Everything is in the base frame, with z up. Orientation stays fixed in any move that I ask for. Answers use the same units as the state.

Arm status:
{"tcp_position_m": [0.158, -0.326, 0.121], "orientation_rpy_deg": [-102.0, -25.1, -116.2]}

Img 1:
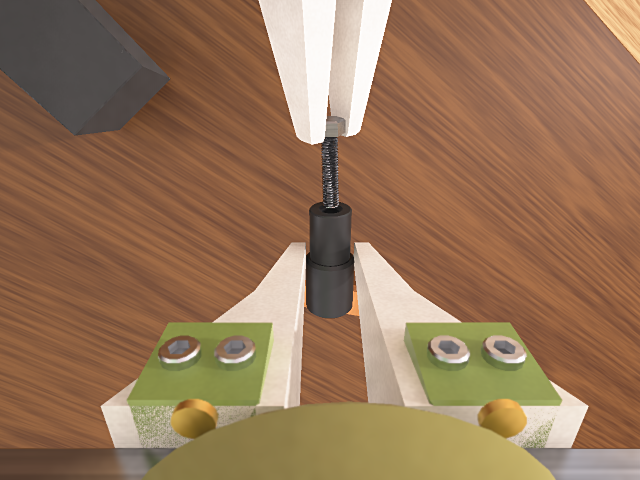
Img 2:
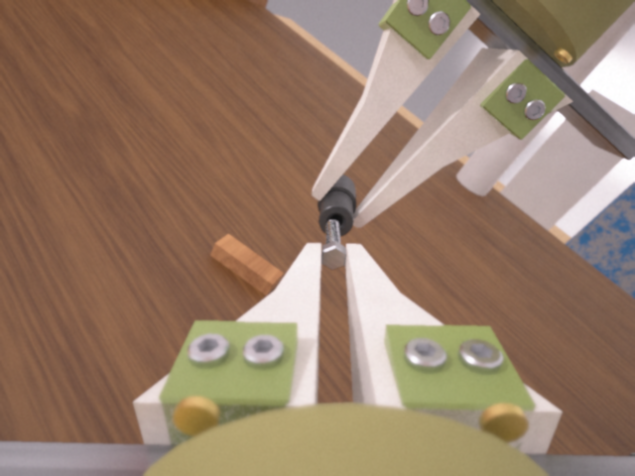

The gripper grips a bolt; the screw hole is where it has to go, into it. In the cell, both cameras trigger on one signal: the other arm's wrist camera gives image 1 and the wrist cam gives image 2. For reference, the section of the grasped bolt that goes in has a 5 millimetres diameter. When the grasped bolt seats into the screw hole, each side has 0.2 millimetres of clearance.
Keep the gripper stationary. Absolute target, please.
[0.158, -0.326, 0.121]
